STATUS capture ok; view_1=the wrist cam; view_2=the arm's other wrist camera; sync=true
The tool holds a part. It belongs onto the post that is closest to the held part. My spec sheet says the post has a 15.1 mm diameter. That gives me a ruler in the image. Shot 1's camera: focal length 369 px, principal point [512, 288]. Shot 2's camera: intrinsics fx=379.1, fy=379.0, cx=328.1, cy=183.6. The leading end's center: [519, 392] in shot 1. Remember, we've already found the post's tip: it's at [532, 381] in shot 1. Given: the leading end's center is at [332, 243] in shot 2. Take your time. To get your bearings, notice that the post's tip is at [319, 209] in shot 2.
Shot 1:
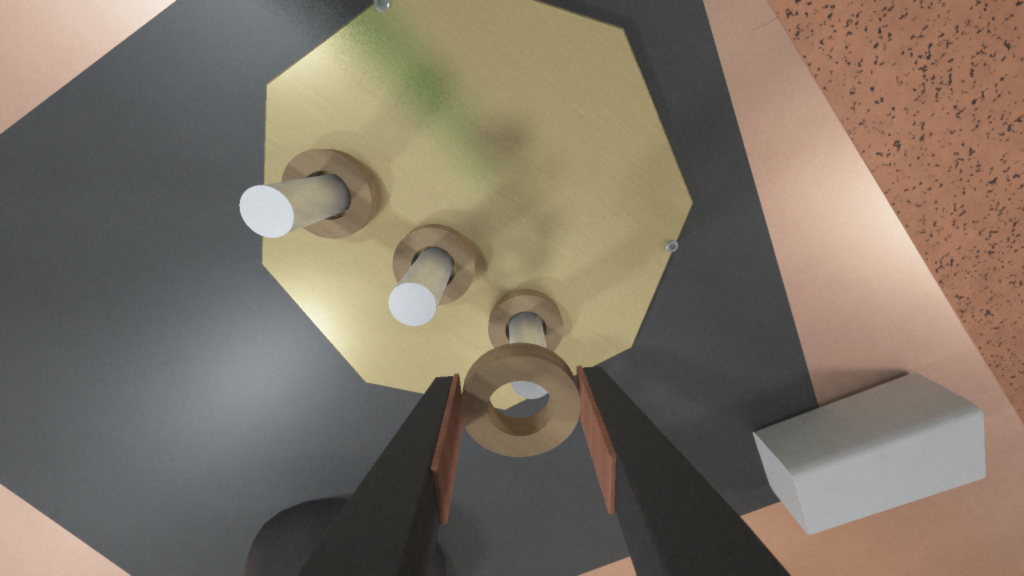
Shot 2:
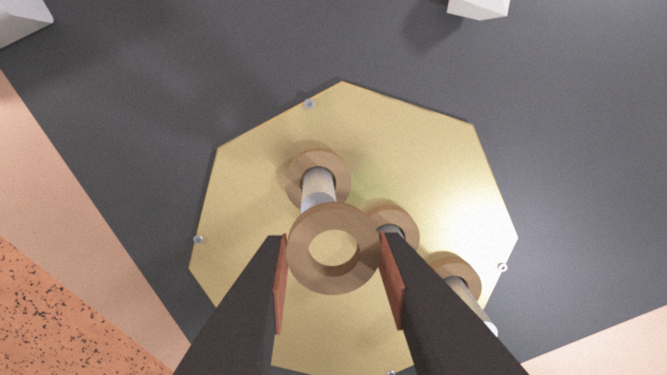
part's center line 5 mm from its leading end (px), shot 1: [520, 402]
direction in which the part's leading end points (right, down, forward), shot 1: [-0.01, -0.34, 0.94]
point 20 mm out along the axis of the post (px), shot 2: [319, 227]
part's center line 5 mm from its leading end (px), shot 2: [333, 249]
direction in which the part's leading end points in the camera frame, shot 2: [-0.05, -0.30, 0.95]
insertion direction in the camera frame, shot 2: [-0.04, -0.27, 0.96]
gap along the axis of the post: 16.5 mm
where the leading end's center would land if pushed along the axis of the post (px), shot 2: [330, 227]
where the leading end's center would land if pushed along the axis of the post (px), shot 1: [517, 362]
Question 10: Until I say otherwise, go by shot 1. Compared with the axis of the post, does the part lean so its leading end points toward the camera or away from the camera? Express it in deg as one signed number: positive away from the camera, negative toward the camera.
1.3
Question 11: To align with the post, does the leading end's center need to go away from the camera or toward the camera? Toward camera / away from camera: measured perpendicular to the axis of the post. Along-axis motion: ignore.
away
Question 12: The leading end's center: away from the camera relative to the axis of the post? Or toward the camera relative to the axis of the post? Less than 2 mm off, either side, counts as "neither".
toward
